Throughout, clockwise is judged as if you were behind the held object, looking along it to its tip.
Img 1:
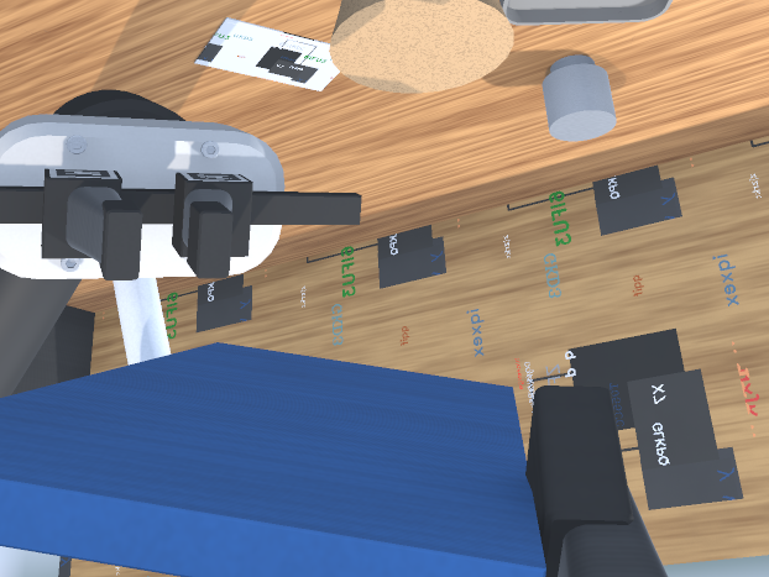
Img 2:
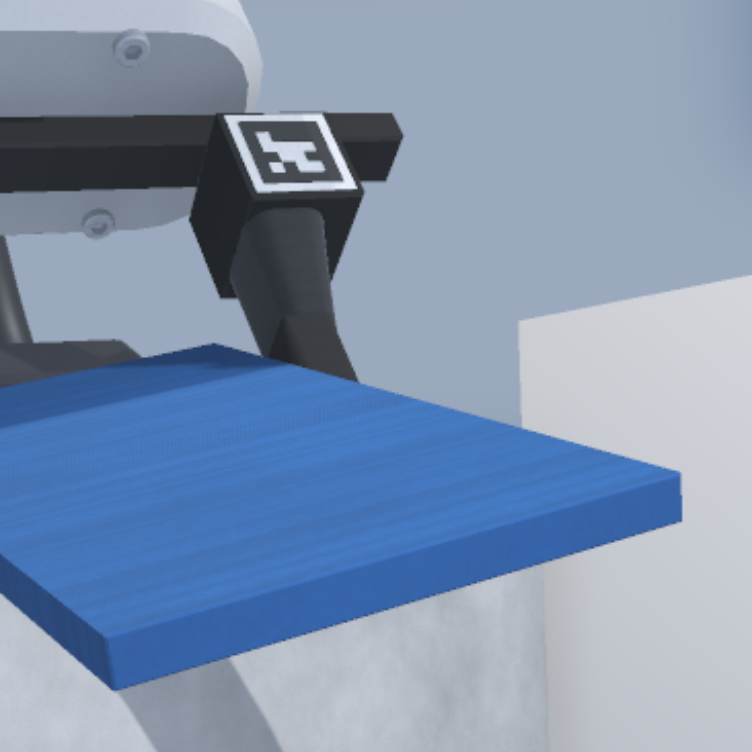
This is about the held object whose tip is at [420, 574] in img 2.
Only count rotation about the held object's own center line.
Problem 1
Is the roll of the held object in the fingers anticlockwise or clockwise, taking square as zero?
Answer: Clockwise
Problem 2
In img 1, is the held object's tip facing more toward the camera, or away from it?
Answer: Away
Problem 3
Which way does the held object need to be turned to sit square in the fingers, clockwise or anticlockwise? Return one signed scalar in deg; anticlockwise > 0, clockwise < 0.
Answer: +6.6
